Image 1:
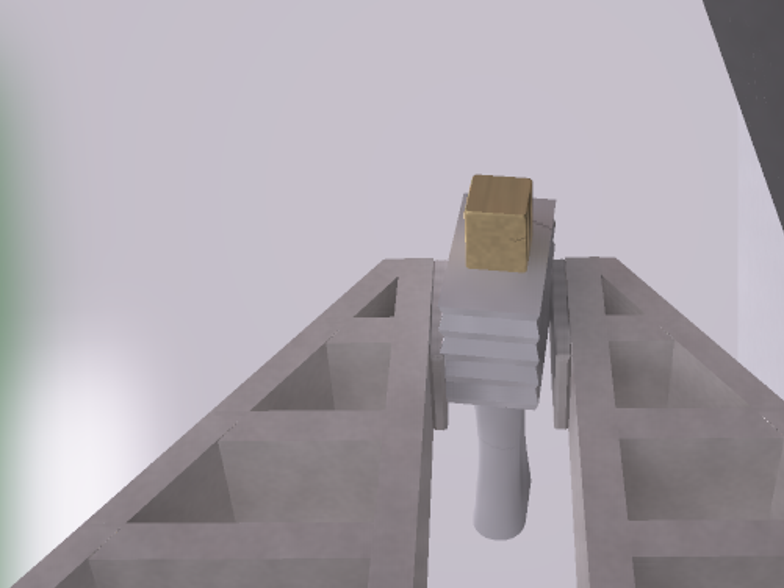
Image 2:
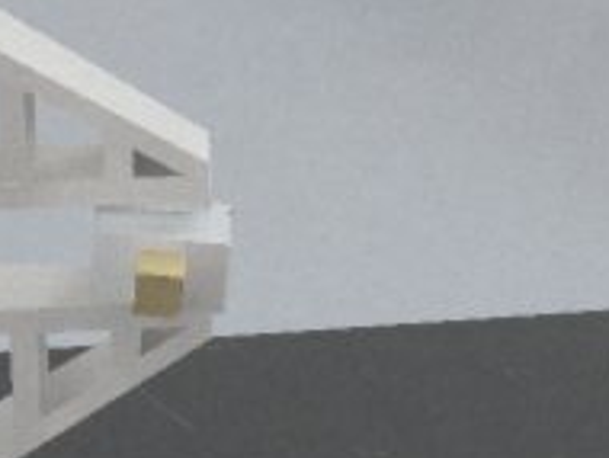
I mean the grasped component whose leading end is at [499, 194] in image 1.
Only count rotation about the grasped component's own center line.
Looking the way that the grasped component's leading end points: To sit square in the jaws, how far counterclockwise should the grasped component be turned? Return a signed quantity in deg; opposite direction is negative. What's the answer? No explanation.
-7.3
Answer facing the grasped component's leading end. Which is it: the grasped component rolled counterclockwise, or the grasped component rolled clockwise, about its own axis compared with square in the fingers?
Clockwise
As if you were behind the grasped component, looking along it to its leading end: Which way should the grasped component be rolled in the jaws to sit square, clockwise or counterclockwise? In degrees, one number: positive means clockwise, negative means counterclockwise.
7.3
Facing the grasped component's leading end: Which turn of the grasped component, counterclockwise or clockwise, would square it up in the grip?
Counterclockwise
